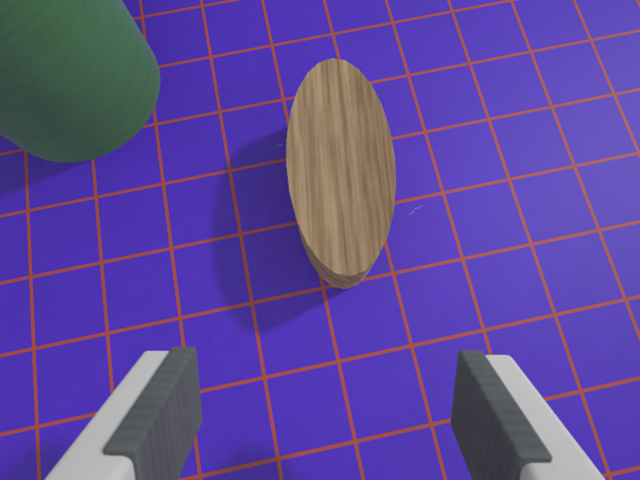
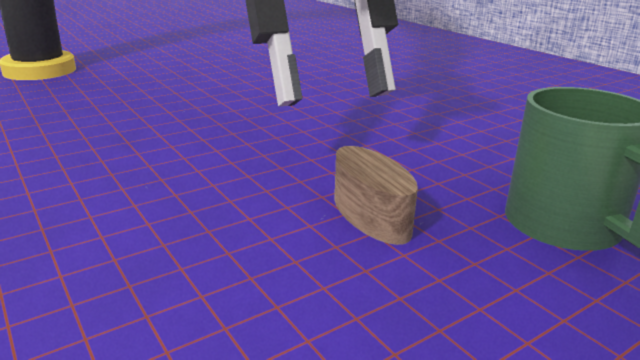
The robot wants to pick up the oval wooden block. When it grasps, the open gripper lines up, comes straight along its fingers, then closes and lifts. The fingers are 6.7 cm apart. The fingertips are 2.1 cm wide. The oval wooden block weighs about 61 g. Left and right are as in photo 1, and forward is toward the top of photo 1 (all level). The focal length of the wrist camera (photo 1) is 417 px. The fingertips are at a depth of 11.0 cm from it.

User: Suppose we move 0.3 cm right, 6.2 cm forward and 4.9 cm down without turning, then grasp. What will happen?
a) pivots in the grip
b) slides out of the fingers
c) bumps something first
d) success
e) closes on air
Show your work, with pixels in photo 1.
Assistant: Open fingertips: [251, 216] and [413, 217]
Their height above the table: 1.5 cm
Way in: clear.
The fingers overlap it by 3.1 cm from their tips.
Width at the pads: 3.9 cm
Once gripped, the pads press on it head-on.
Weight: about 61 g
Center of mass: [339, 178]
The pads can hold that.
Answer: d
